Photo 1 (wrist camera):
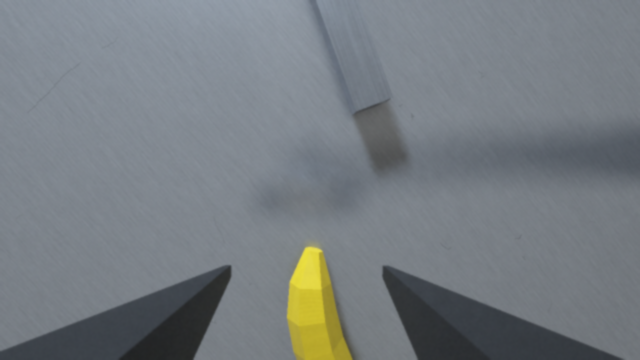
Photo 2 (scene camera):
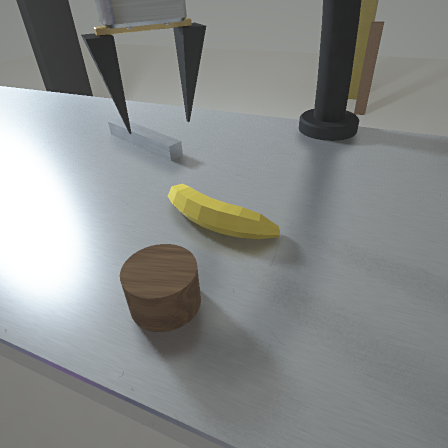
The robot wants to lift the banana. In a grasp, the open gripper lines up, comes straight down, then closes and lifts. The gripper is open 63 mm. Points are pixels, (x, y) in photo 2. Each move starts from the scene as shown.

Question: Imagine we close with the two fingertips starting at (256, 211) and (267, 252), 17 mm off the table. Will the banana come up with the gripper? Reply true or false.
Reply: false

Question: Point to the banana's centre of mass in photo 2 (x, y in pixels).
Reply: (210, 211)

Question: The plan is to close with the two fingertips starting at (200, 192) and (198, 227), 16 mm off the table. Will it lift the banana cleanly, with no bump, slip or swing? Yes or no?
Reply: No
